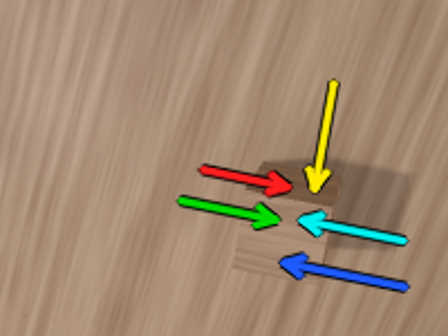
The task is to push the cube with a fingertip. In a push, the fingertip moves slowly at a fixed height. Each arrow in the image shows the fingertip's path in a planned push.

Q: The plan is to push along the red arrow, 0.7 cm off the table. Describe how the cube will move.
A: It slides, and turns clockwise by about 35° (seen from above).
